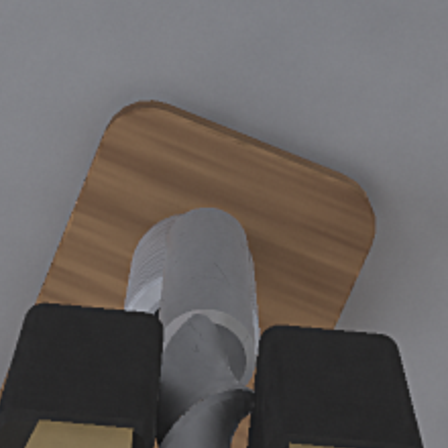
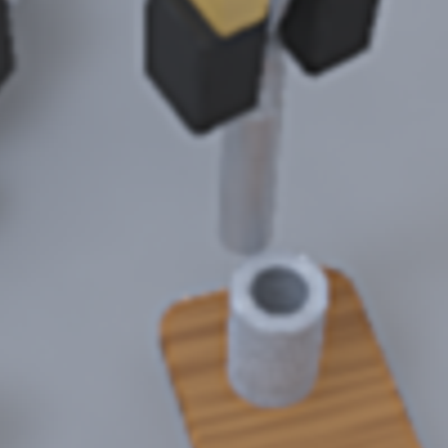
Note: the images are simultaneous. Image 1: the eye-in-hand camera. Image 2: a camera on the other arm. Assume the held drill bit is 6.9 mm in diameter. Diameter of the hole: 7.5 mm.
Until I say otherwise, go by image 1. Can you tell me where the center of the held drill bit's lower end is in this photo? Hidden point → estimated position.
(206, 244)
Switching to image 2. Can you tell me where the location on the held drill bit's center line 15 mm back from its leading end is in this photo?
(249, 166)
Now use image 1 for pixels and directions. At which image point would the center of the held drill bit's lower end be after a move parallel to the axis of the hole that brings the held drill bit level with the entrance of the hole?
(206, 244)
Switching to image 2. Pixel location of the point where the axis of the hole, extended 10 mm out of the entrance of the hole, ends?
(283, 243)
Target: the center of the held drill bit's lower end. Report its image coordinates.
(245, 236)
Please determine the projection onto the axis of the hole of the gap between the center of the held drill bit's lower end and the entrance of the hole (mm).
0.2
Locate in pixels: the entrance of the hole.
(279, 288)
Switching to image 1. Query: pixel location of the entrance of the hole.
(189, 339)
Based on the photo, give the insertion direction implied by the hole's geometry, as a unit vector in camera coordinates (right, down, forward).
[0.03, -0.25, 0.97]
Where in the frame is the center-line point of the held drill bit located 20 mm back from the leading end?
(205, 319)
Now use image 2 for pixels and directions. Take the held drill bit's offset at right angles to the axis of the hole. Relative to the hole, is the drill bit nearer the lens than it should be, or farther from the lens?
Farther
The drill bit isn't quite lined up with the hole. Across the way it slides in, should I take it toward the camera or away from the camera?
toward
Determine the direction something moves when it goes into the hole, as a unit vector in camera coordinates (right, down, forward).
[0.00, 0.59, 0.81]
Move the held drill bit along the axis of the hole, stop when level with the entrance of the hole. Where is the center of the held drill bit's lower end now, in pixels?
(245, 237)
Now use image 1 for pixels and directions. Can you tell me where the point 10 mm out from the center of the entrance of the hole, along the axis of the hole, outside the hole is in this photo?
(188, 380)
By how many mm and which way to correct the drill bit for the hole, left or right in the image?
1.2 mm left
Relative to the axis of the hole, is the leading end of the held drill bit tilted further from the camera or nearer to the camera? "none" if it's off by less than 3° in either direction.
none
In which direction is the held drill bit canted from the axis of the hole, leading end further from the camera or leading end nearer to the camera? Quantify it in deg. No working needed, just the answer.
0°
